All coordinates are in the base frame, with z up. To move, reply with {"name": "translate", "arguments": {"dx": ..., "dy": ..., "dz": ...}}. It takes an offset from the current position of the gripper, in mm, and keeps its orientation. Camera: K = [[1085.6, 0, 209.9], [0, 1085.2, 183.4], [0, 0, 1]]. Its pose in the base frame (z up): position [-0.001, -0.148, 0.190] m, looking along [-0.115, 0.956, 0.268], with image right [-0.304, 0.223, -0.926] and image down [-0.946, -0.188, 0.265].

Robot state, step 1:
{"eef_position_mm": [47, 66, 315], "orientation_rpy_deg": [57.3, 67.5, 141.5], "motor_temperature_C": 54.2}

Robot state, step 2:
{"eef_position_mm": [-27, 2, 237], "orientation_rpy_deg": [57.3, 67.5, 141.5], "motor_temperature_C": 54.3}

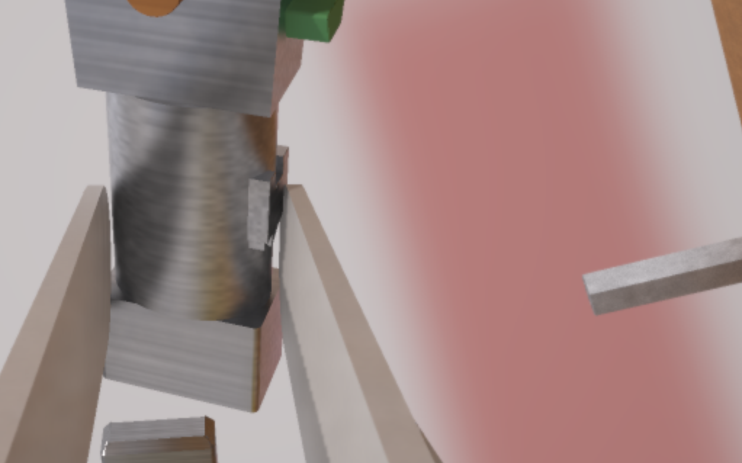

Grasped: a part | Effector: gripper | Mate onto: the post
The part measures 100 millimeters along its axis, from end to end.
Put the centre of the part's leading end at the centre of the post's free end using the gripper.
{"name": "translate", "arguments": {"dx": -9, "dy": 2, "dz": 10}}
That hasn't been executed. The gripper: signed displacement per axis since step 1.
[-74, -64, -78]
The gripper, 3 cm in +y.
{"name": "translate", "arguments": {"dx": 0, "dy": 30, "dz": 0}}
